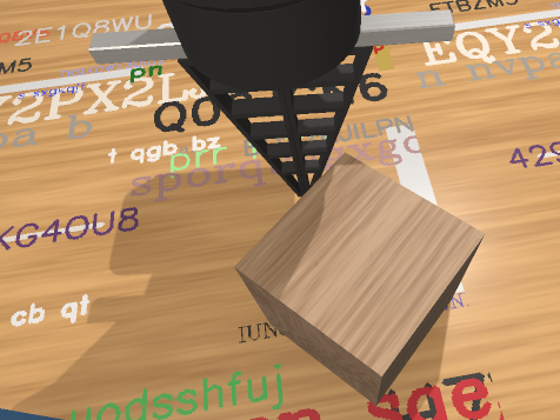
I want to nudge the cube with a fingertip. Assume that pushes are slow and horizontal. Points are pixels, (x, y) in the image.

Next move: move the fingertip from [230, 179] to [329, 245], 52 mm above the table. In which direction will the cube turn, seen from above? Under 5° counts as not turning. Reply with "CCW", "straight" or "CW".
straight
